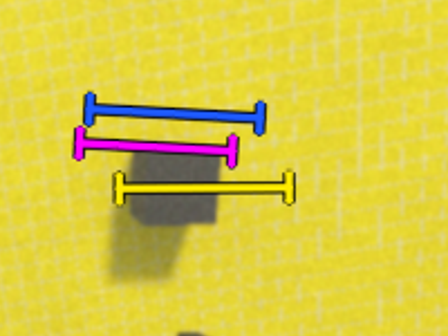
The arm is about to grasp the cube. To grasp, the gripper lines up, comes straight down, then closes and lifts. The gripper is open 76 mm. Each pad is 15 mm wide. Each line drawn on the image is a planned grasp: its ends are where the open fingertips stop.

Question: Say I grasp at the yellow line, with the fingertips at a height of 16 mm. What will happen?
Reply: It's held firmly, and lifts cleanly.
